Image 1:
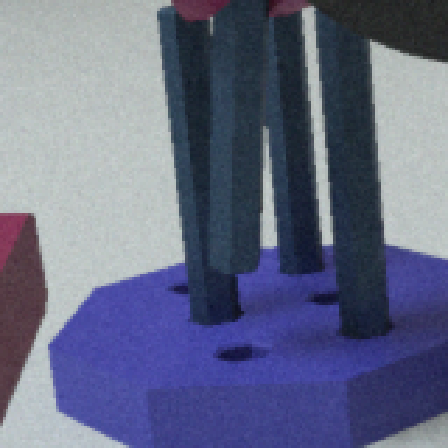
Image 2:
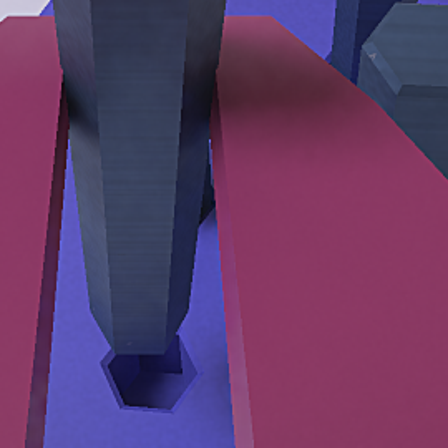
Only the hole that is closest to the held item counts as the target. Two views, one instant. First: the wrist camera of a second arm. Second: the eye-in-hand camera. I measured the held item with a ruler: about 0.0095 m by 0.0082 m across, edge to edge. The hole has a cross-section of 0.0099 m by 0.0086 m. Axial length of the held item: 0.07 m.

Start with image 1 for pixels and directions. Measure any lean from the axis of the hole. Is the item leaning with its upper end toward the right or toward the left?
Its upper end is leaning toward the right.
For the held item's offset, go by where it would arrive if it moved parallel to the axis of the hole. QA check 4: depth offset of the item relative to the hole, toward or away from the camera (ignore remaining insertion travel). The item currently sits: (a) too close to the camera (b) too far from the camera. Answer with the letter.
a
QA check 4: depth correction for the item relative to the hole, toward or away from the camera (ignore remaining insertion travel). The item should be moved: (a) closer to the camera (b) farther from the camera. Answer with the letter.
b
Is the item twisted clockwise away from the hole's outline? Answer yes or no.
No
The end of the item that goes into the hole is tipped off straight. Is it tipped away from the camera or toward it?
away
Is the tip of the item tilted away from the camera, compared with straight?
Yes
